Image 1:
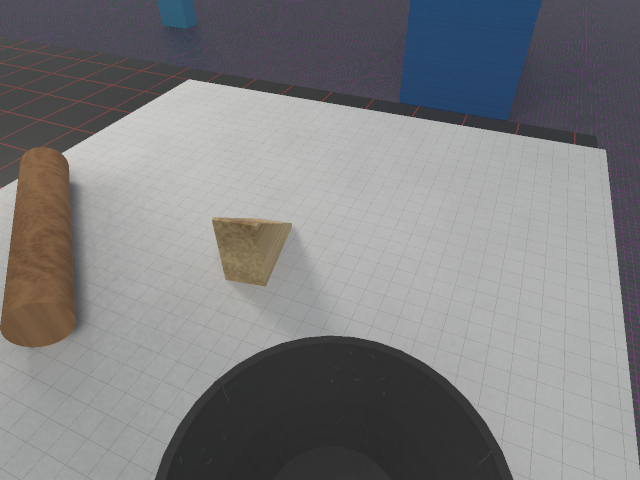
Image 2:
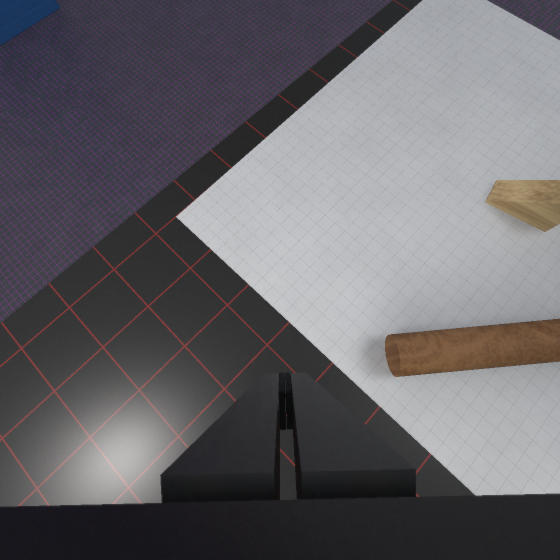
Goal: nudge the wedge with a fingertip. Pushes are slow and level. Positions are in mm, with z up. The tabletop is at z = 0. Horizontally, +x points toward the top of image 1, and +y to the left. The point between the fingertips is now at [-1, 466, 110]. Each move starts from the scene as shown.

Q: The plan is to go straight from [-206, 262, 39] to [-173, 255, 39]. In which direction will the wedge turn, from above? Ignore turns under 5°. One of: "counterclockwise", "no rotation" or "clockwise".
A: no rotation

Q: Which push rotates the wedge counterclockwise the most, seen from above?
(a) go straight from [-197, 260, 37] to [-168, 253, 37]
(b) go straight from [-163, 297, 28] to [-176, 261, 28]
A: (b)

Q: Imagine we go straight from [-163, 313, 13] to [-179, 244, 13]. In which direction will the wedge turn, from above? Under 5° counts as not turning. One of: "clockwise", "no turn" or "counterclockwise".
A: counterclockwise

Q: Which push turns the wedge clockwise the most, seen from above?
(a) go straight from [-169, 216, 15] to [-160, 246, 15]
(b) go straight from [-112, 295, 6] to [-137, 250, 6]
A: (b)
